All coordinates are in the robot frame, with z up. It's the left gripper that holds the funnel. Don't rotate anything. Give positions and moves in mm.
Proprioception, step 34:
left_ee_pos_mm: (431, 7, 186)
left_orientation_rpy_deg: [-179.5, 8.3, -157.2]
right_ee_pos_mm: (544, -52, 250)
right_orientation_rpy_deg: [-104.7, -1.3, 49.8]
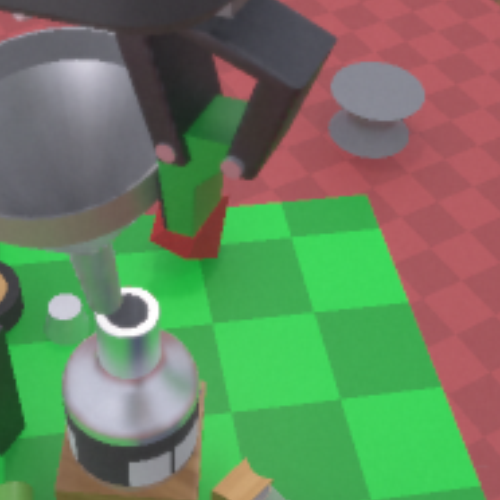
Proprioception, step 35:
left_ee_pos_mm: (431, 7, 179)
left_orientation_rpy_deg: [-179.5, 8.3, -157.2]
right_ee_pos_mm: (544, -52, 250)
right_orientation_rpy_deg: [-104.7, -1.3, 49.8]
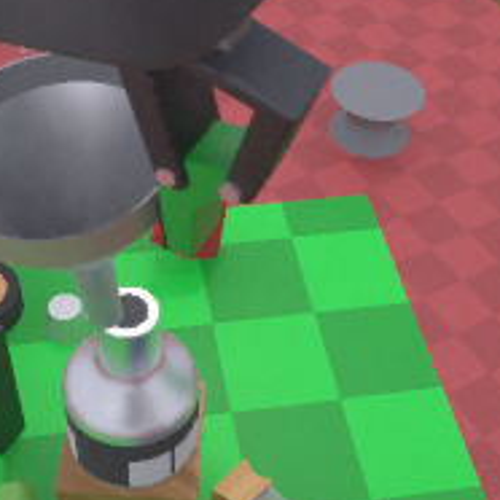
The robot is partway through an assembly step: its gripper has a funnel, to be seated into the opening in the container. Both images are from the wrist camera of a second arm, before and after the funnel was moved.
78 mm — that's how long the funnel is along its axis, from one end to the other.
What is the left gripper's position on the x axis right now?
431
